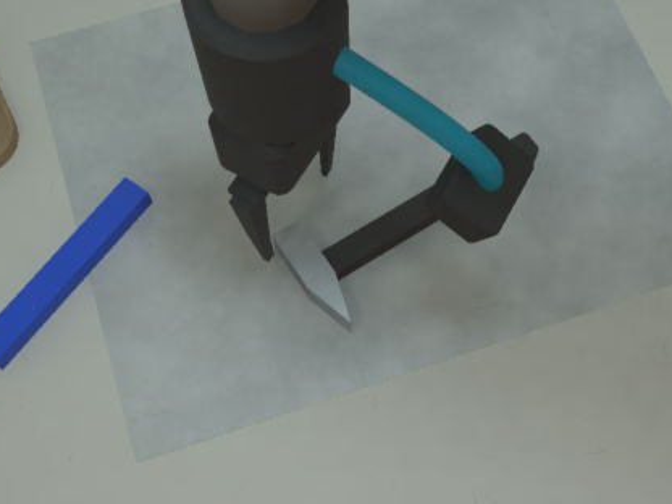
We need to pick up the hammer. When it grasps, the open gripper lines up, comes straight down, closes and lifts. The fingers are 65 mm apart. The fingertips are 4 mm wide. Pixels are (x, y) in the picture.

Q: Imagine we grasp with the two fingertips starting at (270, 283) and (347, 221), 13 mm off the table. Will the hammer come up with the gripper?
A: Yes
